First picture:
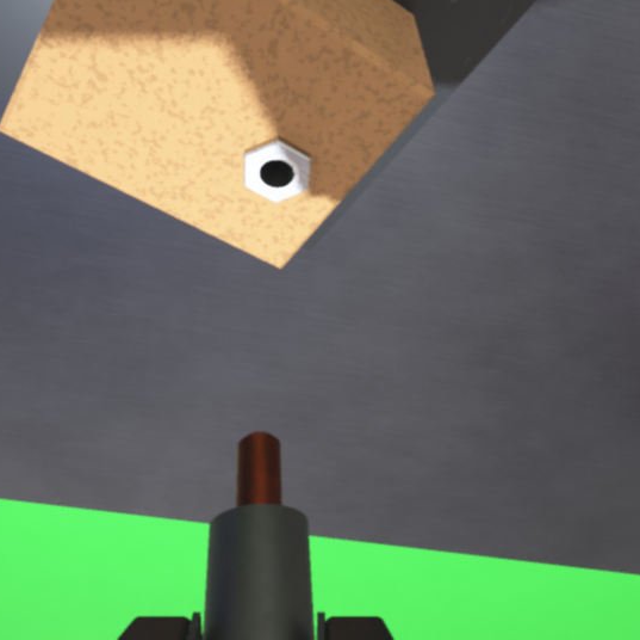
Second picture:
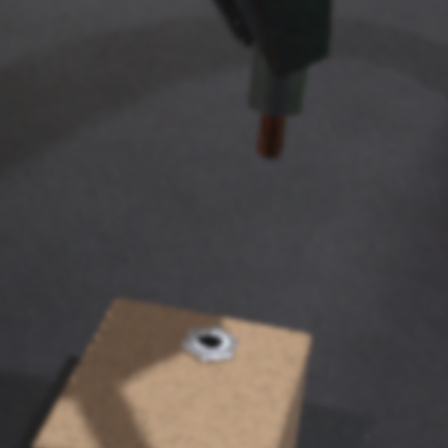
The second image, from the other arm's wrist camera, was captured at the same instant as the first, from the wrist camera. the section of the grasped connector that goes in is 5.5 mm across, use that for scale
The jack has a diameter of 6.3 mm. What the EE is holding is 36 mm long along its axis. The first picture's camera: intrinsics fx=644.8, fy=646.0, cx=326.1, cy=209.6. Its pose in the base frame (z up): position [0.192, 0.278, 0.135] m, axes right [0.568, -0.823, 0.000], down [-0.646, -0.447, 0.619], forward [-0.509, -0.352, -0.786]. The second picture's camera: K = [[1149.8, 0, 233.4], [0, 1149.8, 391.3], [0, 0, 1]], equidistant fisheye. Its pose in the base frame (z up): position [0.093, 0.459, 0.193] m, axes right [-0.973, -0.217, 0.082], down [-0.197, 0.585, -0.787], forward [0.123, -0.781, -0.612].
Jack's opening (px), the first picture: [276, 173]
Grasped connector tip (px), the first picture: [259, 439]
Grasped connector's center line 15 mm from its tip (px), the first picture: [259, 563]
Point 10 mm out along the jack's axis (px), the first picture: [273, 208]
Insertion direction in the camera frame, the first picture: [0.00, -0.62, 0.79]
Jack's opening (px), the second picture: [210, 341]
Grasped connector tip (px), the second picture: [268, 156]
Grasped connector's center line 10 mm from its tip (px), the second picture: [274, 111]
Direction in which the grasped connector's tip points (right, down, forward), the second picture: [-0.10, 0.84, 0.53]
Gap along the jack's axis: 0.0459 m
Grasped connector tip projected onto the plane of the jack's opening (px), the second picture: [249, 334]
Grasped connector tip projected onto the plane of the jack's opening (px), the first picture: [279, 216]
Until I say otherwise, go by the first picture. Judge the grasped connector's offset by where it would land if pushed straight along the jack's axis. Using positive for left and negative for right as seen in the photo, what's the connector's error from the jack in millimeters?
-1.3 mm
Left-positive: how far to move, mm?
1.3 mm
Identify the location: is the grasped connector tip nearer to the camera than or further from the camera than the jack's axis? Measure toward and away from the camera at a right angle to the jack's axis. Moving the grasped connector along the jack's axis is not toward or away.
Further
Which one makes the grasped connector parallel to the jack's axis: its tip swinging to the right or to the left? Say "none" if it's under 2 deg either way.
Right
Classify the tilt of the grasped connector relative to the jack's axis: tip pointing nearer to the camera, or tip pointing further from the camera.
Nearer
